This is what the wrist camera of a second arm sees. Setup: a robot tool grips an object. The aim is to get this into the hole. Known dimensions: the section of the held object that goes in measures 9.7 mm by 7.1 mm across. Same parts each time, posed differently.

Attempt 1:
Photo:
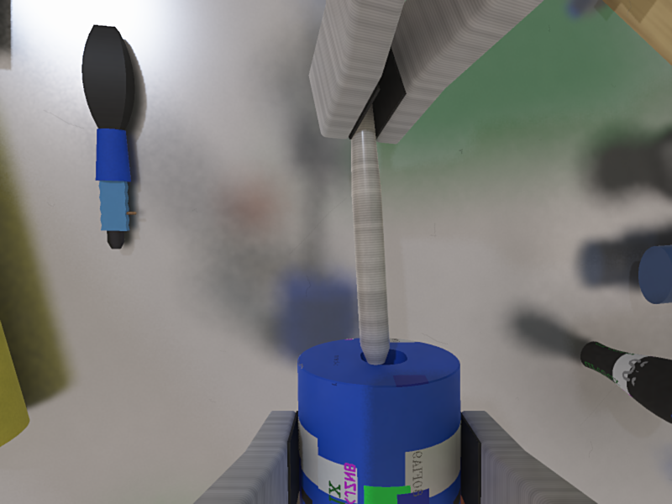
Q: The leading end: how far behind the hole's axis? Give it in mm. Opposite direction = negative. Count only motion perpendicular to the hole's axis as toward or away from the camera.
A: -5.4

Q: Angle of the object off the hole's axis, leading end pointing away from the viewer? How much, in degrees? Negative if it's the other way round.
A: +0.5

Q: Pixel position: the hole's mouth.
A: (383,356)

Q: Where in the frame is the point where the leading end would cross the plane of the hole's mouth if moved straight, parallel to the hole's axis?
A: (375,362)

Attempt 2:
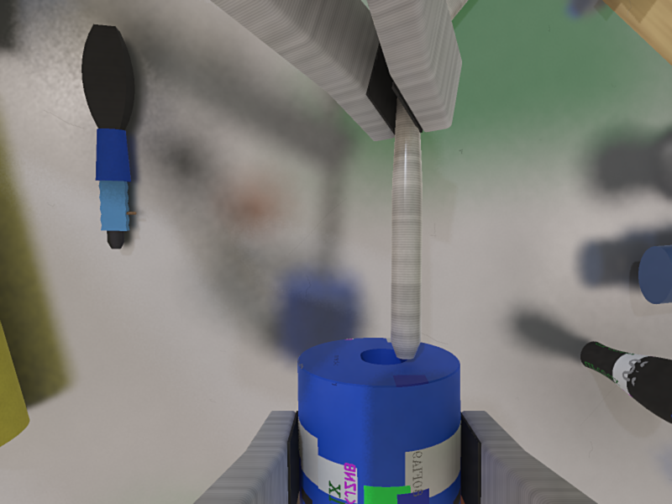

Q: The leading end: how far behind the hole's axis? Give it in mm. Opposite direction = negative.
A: -5.8

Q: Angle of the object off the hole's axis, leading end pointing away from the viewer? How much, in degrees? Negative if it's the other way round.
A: -1.8

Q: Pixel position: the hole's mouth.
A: (383,356)

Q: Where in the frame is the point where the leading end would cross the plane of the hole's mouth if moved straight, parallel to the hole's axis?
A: (405,363)

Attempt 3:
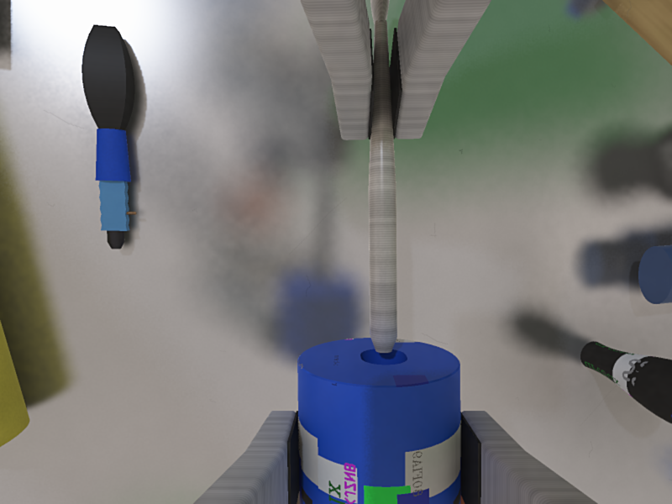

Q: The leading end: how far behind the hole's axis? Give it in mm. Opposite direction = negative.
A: 0.0

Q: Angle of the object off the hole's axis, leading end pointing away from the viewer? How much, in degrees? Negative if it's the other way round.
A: 0.0

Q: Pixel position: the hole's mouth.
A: (383,356)

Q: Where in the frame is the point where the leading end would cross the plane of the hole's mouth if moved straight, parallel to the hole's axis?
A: (383,356)

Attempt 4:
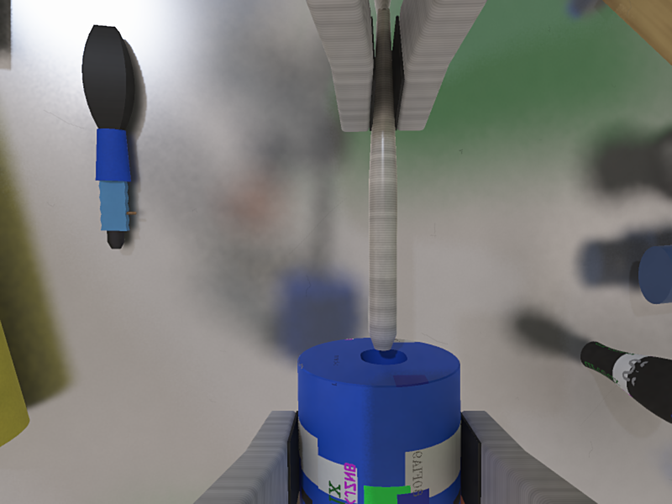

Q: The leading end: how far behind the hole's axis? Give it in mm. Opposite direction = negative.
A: -2.9

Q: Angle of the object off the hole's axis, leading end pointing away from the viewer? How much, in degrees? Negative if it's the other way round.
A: -0.1

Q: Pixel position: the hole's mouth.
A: (383,356)

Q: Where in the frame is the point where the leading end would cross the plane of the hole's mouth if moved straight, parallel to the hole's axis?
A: (382,359)

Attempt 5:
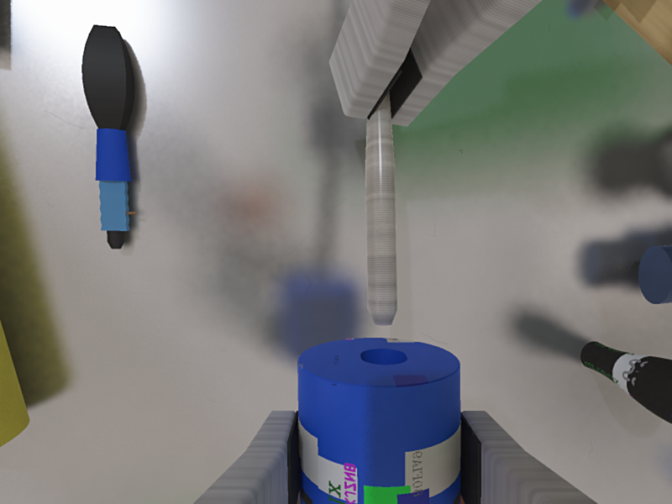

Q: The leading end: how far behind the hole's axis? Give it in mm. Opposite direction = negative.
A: +1.7

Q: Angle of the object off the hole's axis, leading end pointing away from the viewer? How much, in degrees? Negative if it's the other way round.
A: -3.9

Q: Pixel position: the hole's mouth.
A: (383,356)

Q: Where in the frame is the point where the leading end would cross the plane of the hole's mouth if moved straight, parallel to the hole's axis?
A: (382,354)
